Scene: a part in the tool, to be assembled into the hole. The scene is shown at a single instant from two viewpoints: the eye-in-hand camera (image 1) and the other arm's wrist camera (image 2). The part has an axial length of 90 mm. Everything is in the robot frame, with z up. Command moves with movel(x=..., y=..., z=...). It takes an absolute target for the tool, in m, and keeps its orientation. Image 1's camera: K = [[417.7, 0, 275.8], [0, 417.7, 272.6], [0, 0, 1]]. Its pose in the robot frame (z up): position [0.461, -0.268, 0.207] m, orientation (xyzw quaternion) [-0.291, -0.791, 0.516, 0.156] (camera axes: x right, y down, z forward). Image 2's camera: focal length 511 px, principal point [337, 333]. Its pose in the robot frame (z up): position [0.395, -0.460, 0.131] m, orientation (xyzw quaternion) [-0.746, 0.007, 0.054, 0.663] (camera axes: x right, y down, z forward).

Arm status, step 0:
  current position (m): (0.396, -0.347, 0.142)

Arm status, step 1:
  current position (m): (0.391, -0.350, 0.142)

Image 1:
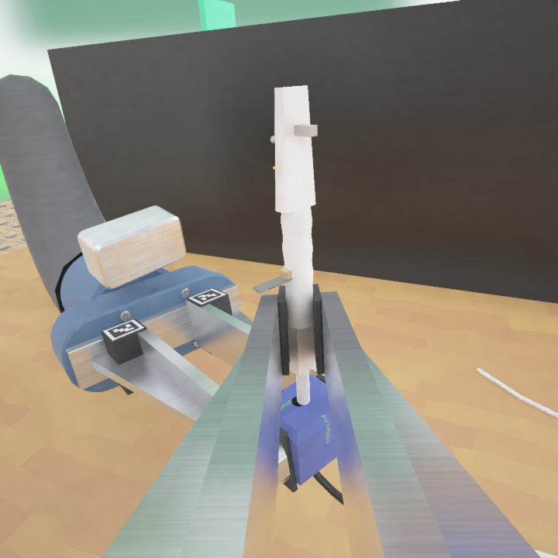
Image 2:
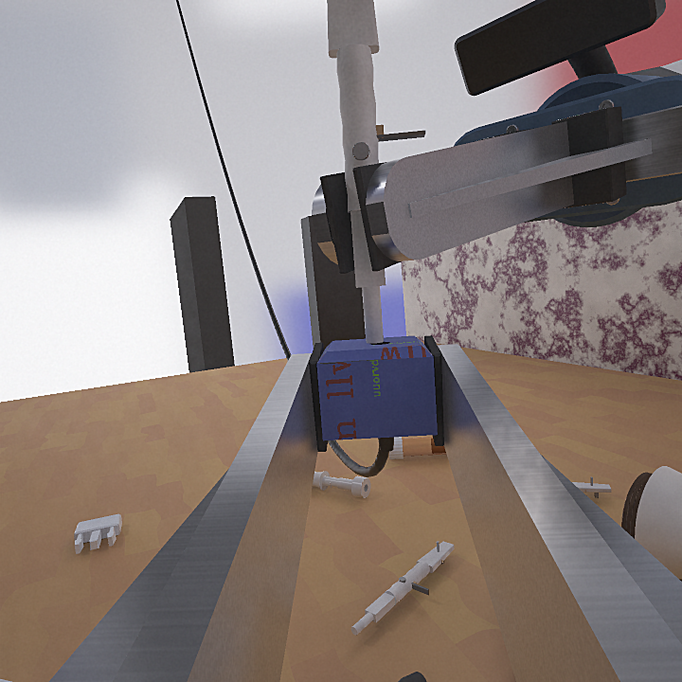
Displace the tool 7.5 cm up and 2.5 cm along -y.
movel(x=0.391, y=-0.375, z=0.217)
